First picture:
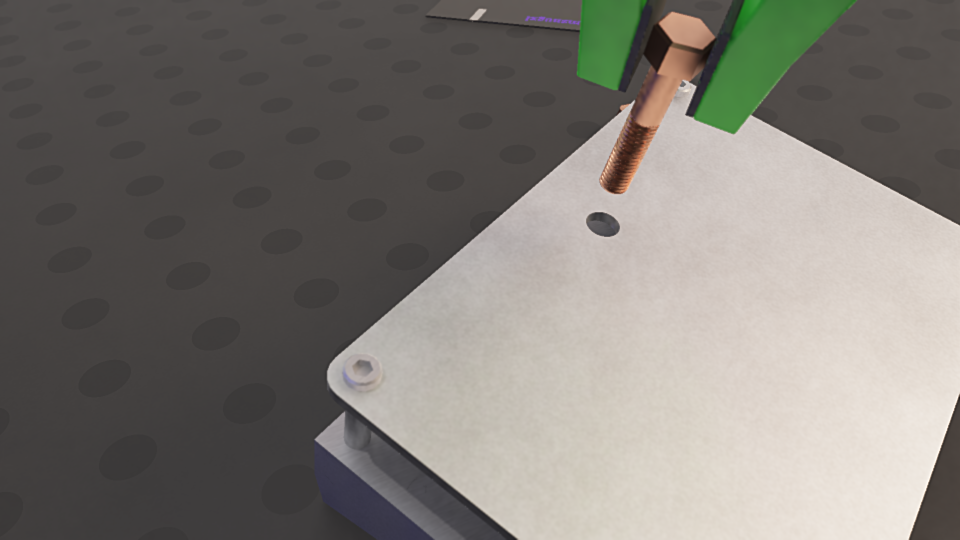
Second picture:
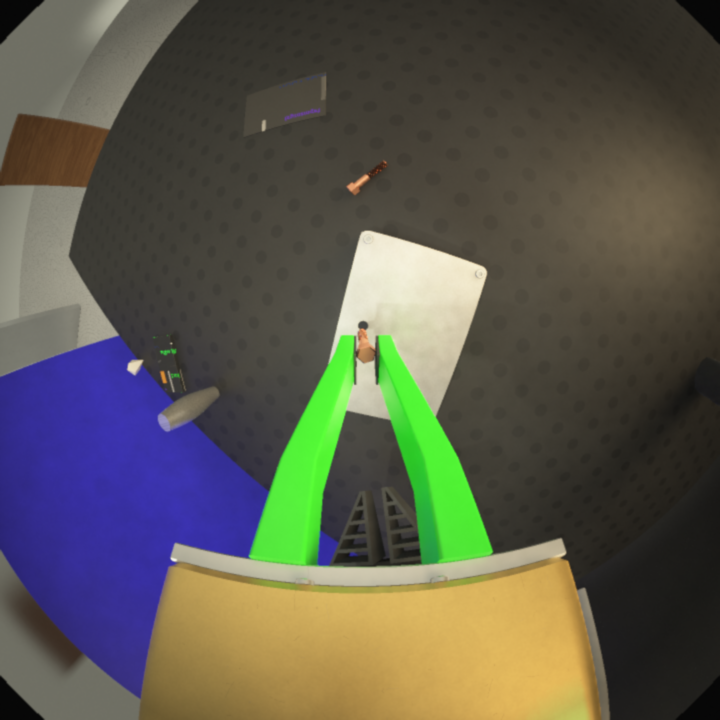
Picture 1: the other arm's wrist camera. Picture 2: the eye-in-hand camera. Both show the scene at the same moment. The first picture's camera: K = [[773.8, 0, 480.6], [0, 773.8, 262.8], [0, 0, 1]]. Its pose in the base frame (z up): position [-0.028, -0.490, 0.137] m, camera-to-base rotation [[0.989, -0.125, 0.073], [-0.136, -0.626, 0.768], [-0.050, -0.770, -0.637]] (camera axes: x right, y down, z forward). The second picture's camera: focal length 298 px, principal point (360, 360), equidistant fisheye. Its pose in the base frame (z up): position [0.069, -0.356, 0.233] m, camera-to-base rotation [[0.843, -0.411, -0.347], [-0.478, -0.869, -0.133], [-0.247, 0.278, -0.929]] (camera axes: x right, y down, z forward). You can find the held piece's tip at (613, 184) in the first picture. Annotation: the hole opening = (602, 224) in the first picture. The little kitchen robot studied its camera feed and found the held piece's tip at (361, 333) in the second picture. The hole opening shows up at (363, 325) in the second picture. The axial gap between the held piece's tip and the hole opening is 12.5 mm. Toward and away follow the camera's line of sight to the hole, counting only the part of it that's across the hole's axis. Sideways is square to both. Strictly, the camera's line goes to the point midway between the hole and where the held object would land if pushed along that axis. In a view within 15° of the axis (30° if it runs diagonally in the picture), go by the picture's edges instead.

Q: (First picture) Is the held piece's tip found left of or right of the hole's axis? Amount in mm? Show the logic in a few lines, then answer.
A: Leading end at (613, 184), hole at (602, 224)
Gap along the axis ≈ 12.5 mm
Pushed straight in, it lands at (596, 228)
Its miss has a component of 4.8 px left
Scale that way ≈ 4.83 px/mm
Offset = 4.8 / 4.83 = 1.0 mm
Final answer: left, 1.0 mm

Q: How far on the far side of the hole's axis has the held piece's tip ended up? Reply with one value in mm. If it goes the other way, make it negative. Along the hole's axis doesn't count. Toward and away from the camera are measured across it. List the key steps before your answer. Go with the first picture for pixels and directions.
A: The first picture: leading end at (613, 184), hole at (602, 224)
The second picture: leading end at (361, 333), hole at (363, 325)
Let g be the gap along the axis, d the offset away from the first picture's camera, and s the offset to the right in the first picture
s ≈ -1.0 mm
In the first picture it looks 8.0 mm out along the axis: 0.74 g + 0.67 d = 8.0
In the second picture it looks 4.7 mm out along the axis: 0.24 g - 0.97 d + 0.01 s = 4.7
Solving: g = 12.4 mm, d = -1.8 mm
Final answer: -1.8

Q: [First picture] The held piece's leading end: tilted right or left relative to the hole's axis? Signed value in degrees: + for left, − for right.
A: 3
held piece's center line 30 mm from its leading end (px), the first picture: (671, 62)
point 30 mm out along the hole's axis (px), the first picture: (648, 109)
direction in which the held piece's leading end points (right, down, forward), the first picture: [-0.19, 0.59, 0.78]
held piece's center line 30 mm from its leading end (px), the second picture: (365, 350)
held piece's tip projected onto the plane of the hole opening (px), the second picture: (361, 328)
